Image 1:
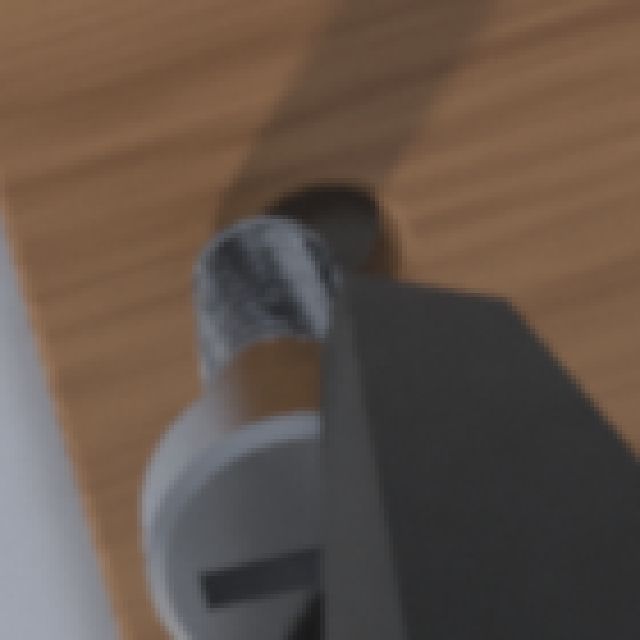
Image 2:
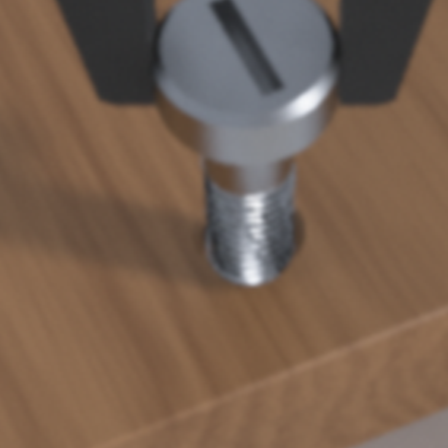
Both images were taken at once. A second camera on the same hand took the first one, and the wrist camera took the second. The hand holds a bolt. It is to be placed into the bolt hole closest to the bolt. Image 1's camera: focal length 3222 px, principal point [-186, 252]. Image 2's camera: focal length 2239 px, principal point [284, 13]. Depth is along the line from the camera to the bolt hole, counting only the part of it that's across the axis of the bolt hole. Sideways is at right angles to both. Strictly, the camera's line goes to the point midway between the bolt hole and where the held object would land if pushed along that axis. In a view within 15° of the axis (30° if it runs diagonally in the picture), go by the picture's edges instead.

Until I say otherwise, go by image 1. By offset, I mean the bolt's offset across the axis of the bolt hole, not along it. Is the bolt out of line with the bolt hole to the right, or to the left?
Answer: left

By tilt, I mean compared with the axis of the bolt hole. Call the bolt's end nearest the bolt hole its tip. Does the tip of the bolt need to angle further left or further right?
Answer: Further left

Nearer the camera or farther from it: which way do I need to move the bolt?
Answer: Farther from it.

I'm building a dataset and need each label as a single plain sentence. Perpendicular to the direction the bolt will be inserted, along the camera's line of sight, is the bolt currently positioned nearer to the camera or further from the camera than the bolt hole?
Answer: It is positioned nearer to the camera.
